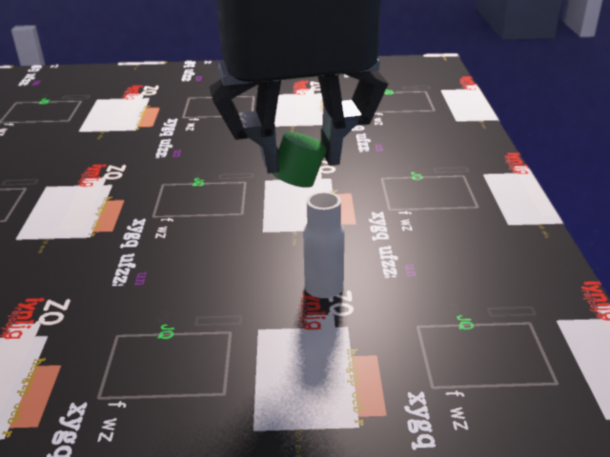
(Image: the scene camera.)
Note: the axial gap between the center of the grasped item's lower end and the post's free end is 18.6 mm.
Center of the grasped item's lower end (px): x=292, y=178
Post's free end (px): x=323, y=200
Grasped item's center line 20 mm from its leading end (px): x=302, y=148
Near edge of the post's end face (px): x=324, y=209
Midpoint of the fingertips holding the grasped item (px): x=300, y=161
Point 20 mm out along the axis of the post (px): x=323, y=172
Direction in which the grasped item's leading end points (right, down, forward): [-0.32, 0.87, 0.37]
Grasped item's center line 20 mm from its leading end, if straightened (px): x=291, y=149

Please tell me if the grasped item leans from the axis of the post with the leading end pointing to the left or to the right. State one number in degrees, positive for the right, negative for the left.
-20.0

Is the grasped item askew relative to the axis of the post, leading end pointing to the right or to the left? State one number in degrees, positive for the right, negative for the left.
-20.0

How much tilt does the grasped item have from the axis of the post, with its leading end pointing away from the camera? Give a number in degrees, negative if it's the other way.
-10.7

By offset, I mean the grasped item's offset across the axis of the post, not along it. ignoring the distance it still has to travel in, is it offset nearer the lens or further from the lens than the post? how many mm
nearer the lens, 3.5 mm

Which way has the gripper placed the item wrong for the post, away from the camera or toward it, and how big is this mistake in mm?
Toward the camera, 3.5 mm.
